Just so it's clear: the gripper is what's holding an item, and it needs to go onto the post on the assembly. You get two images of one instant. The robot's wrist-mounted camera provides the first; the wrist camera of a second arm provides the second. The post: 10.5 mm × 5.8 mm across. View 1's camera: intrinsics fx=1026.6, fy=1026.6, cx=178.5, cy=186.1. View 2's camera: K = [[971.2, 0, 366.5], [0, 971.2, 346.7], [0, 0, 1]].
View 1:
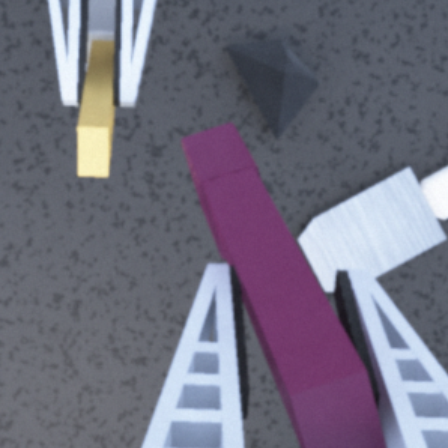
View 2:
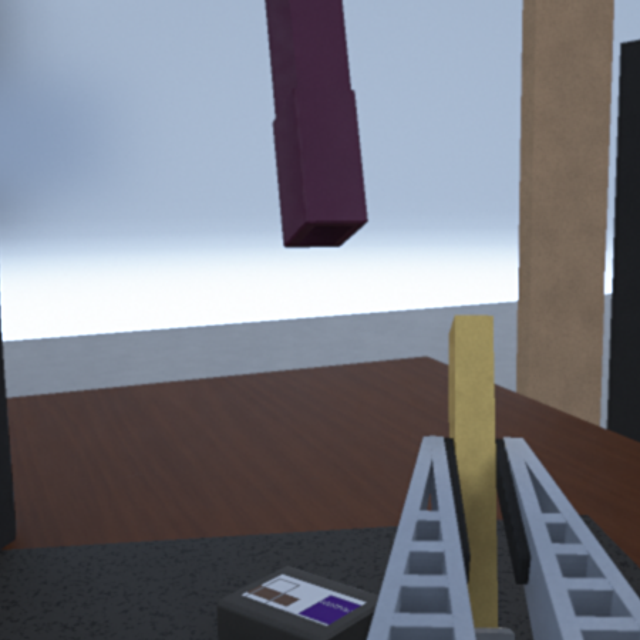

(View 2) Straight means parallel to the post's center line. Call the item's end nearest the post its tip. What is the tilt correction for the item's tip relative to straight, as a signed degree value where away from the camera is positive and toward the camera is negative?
-7°
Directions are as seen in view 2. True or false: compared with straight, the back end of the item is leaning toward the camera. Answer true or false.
true
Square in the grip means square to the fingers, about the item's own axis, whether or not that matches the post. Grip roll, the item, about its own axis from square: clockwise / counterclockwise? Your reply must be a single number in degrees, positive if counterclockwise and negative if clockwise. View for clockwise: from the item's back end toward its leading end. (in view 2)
+19
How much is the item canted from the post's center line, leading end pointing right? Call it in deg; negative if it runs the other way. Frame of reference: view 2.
+6
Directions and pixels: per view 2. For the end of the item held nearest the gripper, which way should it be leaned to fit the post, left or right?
right
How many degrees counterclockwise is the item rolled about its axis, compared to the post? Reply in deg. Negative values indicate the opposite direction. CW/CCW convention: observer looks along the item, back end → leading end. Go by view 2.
+18
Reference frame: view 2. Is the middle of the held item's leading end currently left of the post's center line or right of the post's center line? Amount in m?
0.0227 m left
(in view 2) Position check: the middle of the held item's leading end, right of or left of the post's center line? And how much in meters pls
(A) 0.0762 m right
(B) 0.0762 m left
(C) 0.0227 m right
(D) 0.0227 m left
D
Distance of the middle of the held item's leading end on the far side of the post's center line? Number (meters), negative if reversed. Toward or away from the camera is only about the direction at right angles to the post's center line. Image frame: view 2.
-0.0051
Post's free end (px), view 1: [93, 152]
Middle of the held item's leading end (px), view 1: [217, 165]
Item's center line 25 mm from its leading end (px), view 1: [244, 223]
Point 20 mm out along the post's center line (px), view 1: [86, 204]
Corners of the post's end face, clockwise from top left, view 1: [77, 126], [108, 127], [108, 176], [78, 175]
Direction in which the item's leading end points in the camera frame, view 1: [-0.14, -0.38, 0.91]
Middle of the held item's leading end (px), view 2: [324, 236]
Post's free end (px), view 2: [470, 324]
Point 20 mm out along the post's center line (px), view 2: [469, 205]
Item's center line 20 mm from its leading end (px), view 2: [312, 112]
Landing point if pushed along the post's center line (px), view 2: [322, 313]
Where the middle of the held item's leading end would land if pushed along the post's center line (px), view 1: [214, 134]
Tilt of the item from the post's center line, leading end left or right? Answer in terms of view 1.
Left
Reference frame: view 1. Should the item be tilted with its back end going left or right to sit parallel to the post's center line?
Left
